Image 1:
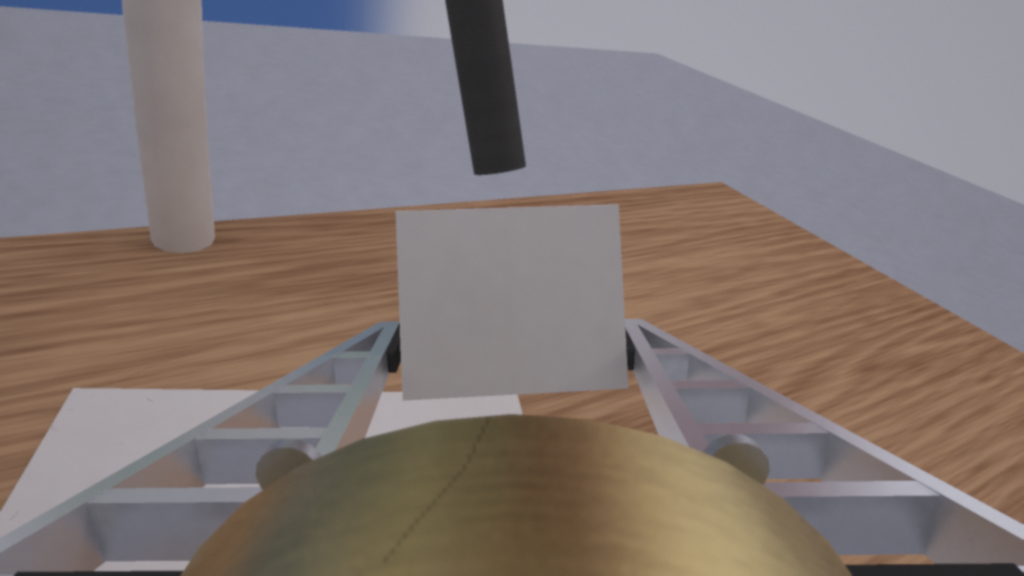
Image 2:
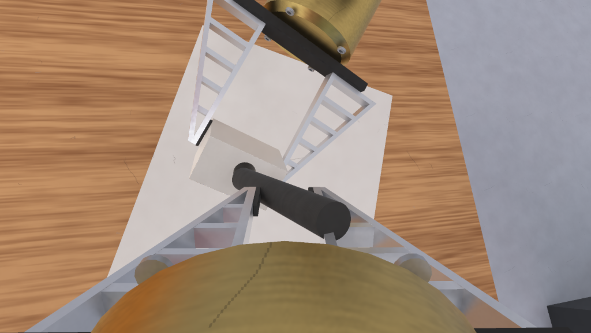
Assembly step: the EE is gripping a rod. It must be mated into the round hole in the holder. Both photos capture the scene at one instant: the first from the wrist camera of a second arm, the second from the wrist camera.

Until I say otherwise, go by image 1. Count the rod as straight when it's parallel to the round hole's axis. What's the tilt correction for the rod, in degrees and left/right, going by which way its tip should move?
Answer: 6° left
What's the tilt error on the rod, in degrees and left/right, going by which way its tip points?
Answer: 6° right
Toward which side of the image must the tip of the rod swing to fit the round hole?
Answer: Left
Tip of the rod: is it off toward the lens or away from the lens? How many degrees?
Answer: Away from the lens, 20°
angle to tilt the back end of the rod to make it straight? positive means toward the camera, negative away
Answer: -20°
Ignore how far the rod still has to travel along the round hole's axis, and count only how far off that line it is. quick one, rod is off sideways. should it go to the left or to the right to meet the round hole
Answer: to the left
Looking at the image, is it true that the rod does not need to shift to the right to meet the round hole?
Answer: Yes
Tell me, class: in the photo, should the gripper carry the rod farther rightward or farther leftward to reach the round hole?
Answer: It should carry it farther leftward.
